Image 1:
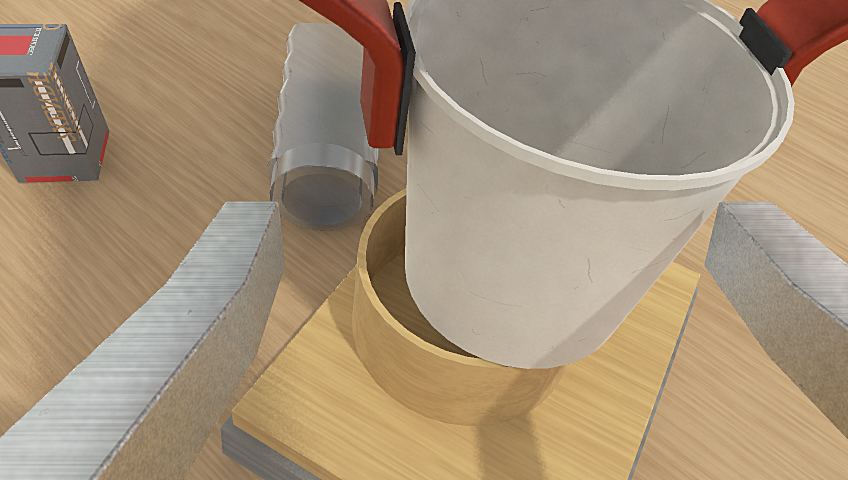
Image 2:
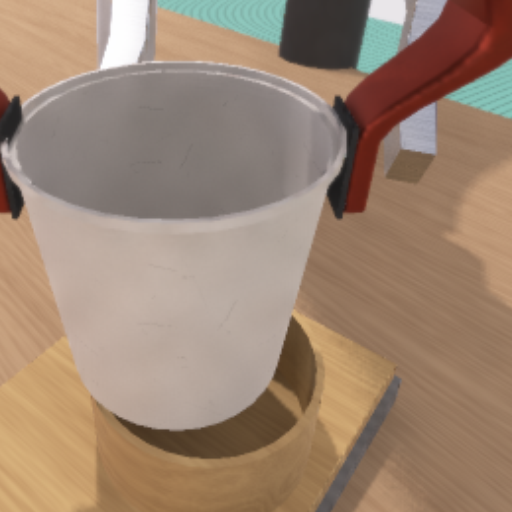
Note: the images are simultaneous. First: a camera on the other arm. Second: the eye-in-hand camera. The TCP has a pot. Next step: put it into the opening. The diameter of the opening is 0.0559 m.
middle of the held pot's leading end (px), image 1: [514, 272]
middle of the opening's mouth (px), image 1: [479, 261]
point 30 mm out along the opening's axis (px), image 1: [506, 170]
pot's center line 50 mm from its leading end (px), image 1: [575, 105]
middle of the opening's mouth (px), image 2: [205, 354]
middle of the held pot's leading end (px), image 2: [176, 337]
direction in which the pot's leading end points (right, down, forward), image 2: [0.01, 0.84, 0.54]
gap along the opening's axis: 0.8 mm
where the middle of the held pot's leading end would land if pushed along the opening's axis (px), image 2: [176, 339]
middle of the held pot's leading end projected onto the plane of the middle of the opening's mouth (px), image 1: [513, 274]
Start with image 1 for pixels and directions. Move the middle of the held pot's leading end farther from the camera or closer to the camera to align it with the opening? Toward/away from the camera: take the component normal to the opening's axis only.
farther
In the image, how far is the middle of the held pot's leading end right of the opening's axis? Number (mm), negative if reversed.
8.7
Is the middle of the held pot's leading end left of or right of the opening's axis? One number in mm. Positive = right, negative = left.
8.7
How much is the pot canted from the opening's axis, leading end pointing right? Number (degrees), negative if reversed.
0
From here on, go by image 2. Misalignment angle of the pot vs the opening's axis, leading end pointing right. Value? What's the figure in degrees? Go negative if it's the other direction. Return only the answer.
0
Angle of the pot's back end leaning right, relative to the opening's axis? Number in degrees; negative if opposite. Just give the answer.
0
